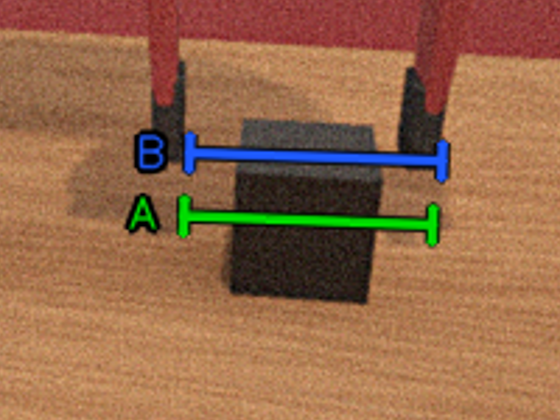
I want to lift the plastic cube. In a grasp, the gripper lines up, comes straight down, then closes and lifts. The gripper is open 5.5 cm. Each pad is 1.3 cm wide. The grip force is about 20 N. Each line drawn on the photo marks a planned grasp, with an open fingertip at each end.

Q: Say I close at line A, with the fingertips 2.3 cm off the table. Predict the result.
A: It's held firmly, and lifts cleanly.
